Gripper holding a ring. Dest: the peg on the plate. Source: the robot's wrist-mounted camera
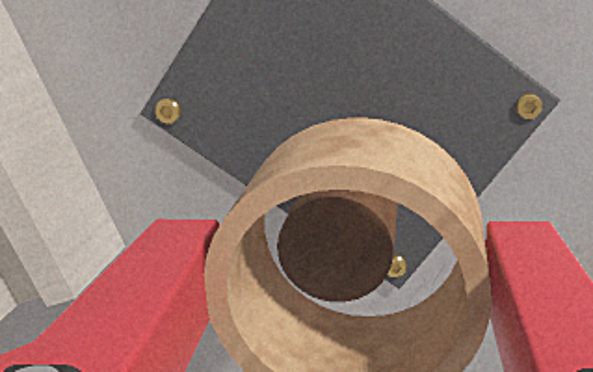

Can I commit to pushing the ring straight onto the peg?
No. Swing the ring's tail end 3° towards the camera, pivoting on its leading end. Shift the ring 0.0087 m away from the camera. Then push it straight on.

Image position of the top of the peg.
[335, 251]

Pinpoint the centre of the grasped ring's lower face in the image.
[362, 231]

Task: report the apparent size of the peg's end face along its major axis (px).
117 px

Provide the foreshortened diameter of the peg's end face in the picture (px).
104 px

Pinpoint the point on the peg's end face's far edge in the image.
[323, 300]

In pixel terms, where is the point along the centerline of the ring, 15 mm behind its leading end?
[350, 281]

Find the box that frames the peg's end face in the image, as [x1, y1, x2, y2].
[277, 196, 393, 302]

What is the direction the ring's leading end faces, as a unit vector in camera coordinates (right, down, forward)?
[0.07, -0.37, 0.93]

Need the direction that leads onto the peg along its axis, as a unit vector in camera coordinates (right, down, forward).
[0.04, -0.33, 0.94]

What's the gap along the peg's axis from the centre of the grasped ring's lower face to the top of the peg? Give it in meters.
0.0085 m

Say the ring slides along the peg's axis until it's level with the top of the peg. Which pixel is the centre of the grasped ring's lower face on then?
[366, 210]

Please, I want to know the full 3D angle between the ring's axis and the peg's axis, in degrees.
3°
